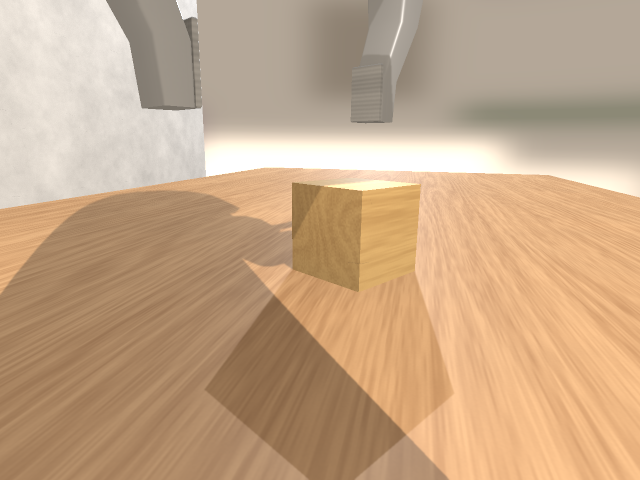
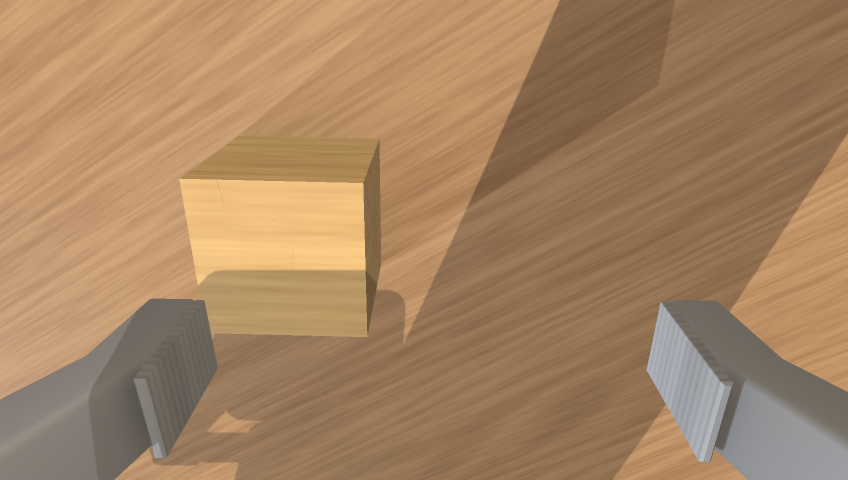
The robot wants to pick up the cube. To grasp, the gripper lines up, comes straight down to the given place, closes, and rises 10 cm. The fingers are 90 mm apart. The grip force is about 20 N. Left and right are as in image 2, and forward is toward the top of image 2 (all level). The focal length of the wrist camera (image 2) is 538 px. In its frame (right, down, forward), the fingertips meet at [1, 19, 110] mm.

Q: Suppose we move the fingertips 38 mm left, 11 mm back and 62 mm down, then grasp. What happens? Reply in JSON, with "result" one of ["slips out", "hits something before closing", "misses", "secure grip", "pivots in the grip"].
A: {"result": "secure grip"}

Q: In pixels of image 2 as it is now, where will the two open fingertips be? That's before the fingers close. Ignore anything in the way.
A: [172, 250] and [454, 250]

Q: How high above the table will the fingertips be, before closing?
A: 9 mm
